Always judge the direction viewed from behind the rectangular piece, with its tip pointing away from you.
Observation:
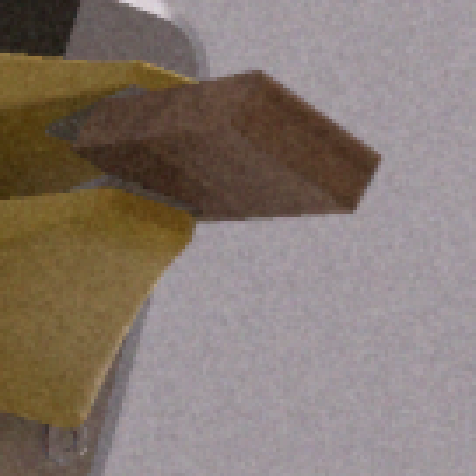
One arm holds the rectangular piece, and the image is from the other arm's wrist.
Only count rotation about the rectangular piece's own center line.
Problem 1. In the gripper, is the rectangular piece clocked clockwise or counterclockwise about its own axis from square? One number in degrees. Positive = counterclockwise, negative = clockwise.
+14
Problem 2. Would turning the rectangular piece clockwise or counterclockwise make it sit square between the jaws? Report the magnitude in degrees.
Clockwise, 14°
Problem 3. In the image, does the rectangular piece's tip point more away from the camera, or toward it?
Toward
